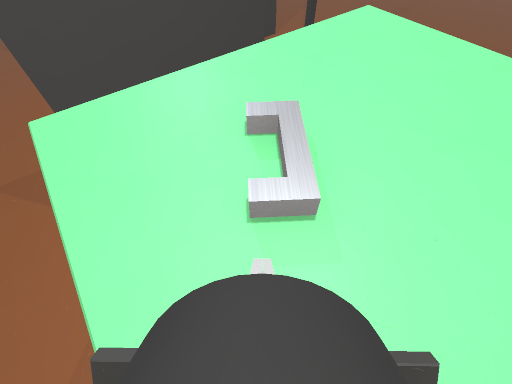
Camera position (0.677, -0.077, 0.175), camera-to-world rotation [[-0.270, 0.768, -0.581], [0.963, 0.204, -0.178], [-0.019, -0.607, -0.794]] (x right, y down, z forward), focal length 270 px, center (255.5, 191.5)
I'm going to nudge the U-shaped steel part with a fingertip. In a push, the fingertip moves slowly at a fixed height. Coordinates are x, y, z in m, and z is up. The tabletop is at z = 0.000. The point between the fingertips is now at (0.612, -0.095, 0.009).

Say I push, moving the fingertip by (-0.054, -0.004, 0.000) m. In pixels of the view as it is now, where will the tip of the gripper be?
(275, 198)

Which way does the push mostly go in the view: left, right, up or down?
up

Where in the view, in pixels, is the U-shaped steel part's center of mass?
(284, 151)

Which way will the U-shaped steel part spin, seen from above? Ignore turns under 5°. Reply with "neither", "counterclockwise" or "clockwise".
neither

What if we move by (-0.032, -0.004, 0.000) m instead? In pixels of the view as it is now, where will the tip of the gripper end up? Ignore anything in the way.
(268, 221)
